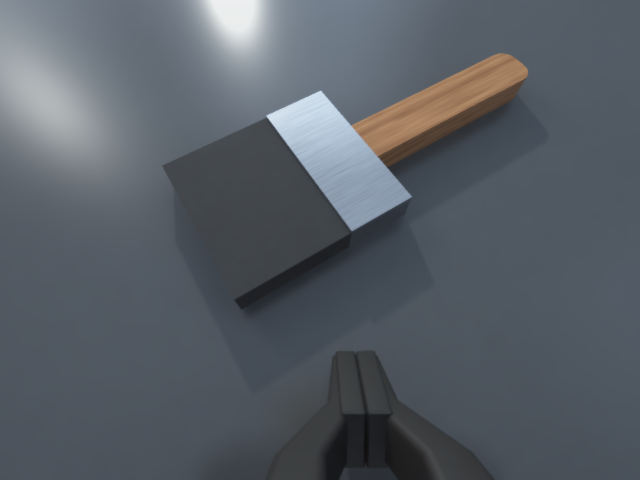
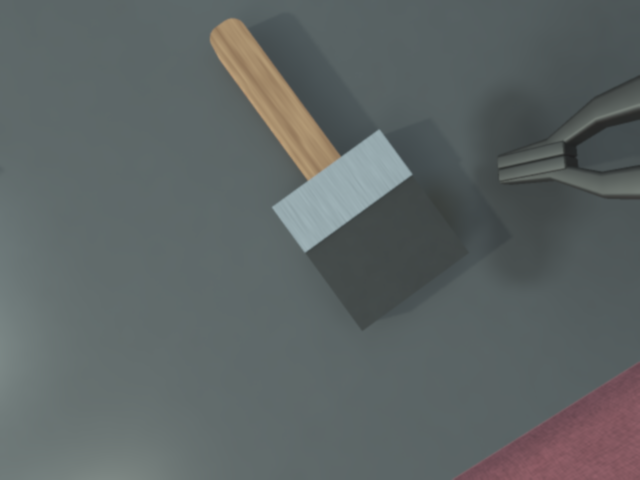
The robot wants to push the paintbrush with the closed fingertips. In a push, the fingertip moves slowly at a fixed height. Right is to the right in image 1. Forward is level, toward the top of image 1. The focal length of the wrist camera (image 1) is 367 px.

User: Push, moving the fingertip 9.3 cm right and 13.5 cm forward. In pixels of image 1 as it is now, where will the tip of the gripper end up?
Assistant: (545, 60)

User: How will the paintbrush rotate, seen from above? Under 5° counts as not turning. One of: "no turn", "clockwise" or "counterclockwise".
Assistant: no turn
